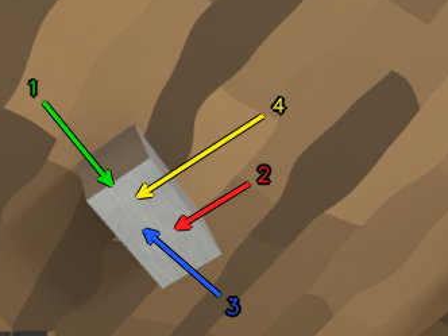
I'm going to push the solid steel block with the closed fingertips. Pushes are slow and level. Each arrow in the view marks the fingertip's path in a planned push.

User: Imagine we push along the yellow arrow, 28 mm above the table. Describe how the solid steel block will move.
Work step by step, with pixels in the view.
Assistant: The push goes from (262, 116) to (139, 196).
In the view, it goes mostly left.
The center of mass is at (148, 207). Projected to the push's height, it's at (153, 221).
The push's line passes above the center of mass.
Pushing left, above the center of mass, turns it counterclockwise.
Answer: It slides, and turns counterclockwise by about 30° (seen from above).
